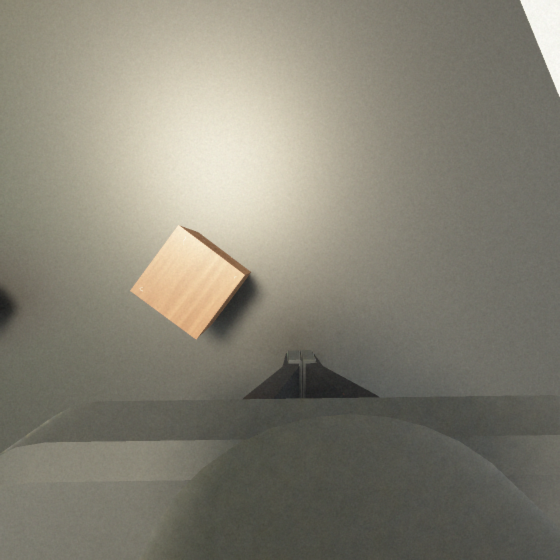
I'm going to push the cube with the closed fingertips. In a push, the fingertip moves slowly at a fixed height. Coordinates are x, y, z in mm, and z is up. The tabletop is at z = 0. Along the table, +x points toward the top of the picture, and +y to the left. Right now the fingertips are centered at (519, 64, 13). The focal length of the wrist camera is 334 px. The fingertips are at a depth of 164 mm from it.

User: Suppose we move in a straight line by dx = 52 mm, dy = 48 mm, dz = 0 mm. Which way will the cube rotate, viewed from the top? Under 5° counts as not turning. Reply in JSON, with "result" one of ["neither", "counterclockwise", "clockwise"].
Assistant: {"result": "counterclockwise"}
